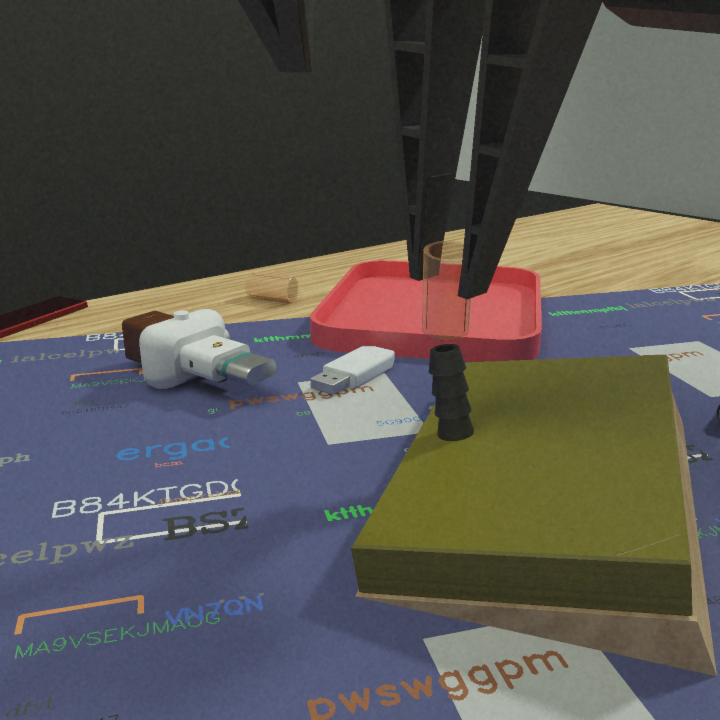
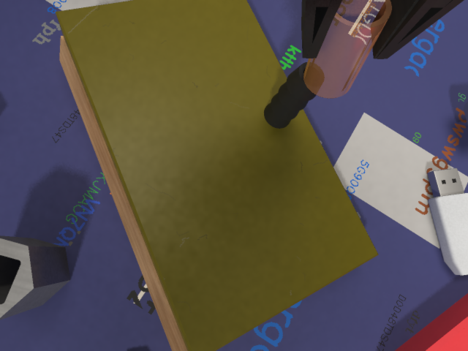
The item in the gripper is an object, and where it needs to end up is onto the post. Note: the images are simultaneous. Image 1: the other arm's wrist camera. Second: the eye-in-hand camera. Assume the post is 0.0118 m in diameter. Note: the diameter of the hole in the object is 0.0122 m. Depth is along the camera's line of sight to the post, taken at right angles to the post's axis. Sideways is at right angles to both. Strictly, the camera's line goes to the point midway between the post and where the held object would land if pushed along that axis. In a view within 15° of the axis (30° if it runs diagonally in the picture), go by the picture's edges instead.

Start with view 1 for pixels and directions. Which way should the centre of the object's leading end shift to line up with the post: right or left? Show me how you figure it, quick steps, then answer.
Leading end at (445, 329), post at (444, 348)
Gap along the axis ≈ 4.8 mm
Pushed straight on, it lands at (447, 343)
Its miss has a component of 3.2 px right
Scale that way ≈ 3.22 px/mm
Offset = 3.2 / 3.22 = 1.0 mm
Answer: left
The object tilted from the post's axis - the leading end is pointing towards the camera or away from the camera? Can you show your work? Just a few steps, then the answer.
If it were straight, the object would be seen about 73° from end-on
It's seen about 61° from end-on
Its rear end leans 73 - 61 = 12° towards the camera, so its leading end points away from the camera
Answer: away
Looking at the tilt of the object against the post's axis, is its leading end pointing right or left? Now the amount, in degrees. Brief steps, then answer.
Leading end at (445, 329)
20 mm back along its center line: (447, 271)
If it were straight, that would be at (437, 267)
The difference has a component of 10.0 px right
At about 3.33 px/mm, that's 10.0 / 3.33 = 3.0 mm
Its rear end leans asin(3.0 / 20) = 9° that way, so its leading end points left
Answer: left, 9 degrees
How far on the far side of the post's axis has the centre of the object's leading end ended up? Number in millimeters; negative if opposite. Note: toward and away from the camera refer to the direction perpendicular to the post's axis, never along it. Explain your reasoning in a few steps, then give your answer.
View 1: leading end at (445, 329), post at (444, 348)
View 2: leading end at (327, 78), post at (311, 74)
Let g be the gap along the axis, d the offset away from view 1's camera, and s the offset to the right in view 1
s ≈ 1.0 mm
In view 1 it looks 6.1 mm out along the axis: 0.95 g + 0.31 d = 6.1
In view 2 it looks 4.7 mm across the axis (right is positive): 0.98 d - 0.21 s = 4.7
Solving: g = 4.8 mm, d = 5.0 mm
Answer: 5.0
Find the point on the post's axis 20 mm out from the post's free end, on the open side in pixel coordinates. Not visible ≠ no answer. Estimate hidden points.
(436, 286)
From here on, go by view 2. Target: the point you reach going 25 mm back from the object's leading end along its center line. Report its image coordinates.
(356, 9)
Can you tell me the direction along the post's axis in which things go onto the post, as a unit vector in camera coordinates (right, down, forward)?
[-0.26, 0.28, 0.92]
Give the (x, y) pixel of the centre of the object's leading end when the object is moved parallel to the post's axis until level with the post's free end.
(319, 87)
